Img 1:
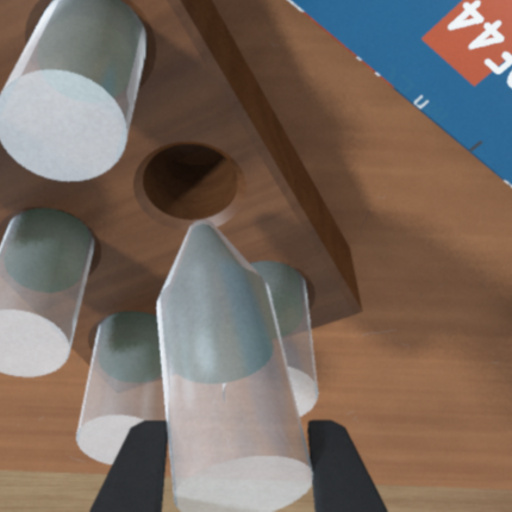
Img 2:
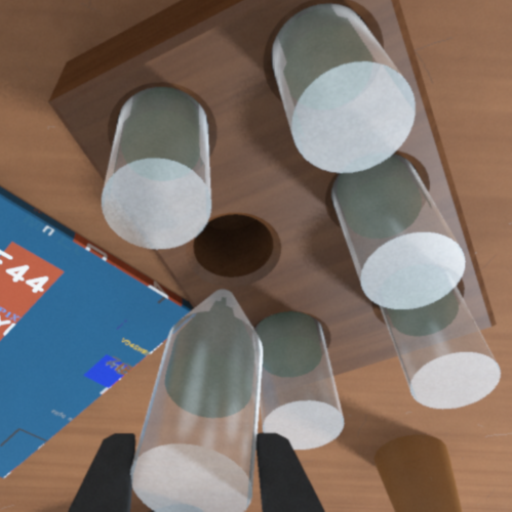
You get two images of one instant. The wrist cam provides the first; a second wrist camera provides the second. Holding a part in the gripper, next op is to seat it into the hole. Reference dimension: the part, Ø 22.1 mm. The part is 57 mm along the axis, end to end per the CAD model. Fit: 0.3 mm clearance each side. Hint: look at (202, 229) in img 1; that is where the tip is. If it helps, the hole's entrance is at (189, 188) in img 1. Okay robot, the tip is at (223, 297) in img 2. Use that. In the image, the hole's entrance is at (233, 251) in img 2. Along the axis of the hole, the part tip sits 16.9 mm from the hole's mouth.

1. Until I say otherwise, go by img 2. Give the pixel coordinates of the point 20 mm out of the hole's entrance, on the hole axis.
(238, 300)

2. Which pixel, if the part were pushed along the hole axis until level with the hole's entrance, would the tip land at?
(220, 256)

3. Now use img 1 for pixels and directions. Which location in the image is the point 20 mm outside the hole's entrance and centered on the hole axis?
(185, 245)

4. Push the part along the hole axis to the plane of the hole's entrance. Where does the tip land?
(204, 181)

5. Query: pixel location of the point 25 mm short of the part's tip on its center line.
(217, 324)

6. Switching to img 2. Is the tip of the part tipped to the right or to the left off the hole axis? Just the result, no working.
Right

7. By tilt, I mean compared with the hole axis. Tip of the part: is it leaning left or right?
Right.

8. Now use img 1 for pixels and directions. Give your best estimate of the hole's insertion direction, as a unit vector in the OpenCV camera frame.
[0.01, -0.61, 0.79]

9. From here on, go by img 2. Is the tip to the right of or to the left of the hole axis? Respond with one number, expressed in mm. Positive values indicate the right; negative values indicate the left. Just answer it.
-3.7

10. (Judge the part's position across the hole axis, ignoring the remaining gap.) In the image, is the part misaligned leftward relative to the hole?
Yes

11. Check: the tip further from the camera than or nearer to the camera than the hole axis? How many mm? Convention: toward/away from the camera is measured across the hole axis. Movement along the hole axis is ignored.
1.6 mm further

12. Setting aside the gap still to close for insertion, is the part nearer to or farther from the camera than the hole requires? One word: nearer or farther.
farther

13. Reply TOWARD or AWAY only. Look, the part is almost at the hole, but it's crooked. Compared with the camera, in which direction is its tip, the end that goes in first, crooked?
AWAY

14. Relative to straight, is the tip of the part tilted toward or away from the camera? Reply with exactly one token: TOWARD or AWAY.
AWAY
